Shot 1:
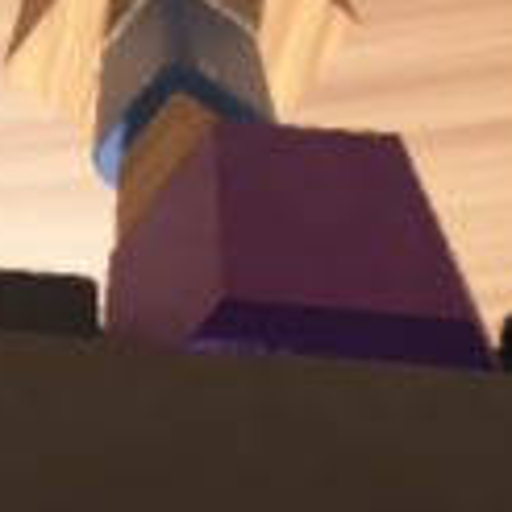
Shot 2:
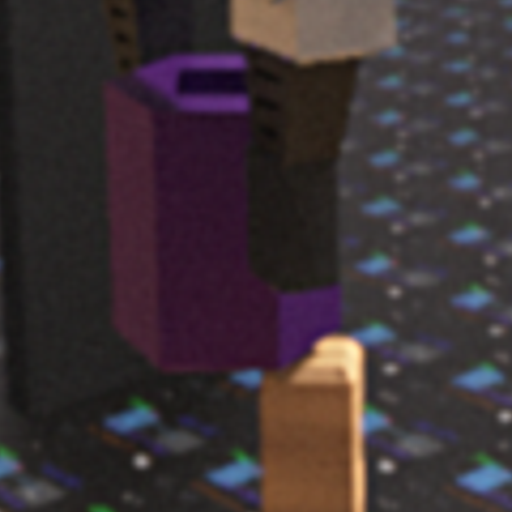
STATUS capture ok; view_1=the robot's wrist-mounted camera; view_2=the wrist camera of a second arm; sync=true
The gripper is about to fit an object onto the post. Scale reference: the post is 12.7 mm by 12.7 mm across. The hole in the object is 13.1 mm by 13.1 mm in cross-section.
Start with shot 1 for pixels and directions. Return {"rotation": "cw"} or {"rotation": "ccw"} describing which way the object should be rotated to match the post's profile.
{"rotation": "cw"}

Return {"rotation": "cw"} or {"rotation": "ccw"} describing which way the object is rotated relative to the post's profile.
{"rotation": "ccw"}

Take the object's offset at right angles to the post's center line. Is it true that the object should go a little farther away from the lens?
Yes

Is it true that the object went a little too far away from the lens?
No

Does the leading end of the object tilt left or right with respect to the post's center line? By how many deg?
2° right

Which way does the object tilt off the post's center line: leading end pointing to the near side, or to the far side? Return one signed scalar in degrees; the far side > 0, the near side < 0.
1
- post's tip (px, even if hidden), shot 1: (203, 341)
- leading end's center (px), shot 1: (286, 267)
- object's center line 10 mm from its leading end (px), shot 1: (294, 319)
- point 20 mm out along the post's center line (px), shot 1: (214, 460)
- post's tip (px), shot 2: (310, 351)
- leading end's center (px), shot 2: (227, 330)
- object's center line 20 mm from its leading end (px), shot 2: (224, 190)
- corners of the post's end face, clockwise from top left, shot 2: (276, 336), (352, 337), (347, 367), (268, 365)
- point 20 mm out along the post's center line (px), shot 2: (308, 210)
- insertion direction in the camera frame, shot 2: [0.02, 0.98, 0.20]
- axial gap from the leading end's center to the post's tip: 2.9 mm
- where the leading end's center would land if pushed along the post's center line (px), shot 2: (227, 349)
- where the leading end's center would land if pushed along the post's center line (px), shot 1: (283, 254)
